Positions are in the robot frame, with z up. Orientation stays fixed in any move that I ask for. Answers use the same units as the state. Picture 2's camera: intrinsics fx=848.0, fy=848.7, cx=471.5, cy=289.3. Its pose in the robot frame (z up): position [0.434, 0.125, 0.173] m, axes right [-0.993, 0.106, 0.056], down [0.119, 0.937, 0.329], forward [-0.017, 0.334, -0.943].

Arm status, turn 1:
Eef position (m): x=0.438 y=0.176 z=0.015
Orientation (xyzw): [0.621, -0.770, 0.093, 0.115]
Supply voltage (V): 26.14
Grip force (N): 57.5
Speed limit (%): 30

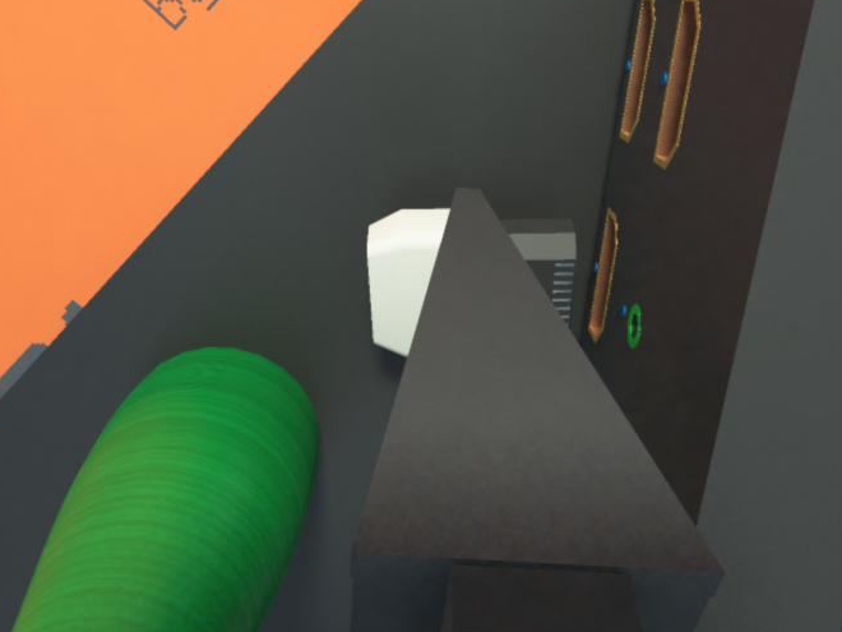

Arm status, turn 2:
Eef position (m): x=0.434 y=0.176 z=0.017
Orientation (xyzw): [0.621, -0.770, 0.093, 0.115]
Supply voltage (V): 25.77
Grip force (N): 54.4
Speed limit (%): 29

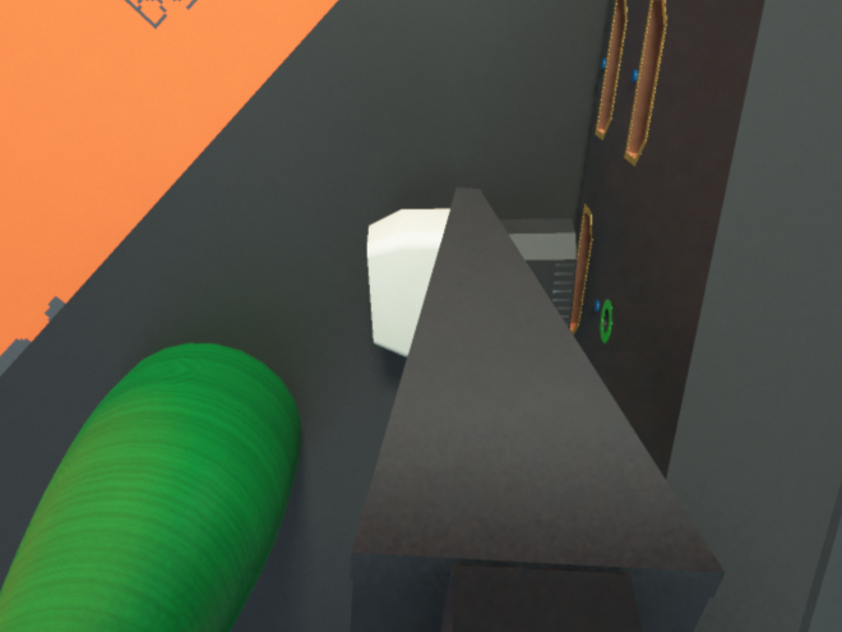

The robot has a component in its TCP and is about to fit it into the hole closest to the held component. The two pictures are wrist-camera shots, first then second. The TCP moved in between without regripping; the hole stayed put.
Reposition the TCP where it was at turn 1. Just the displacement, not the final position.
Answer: x=0.004 y=0.000 z=-0.002
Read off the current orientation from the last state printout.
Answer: [0.621, -0.770, 0.093, 0.115]
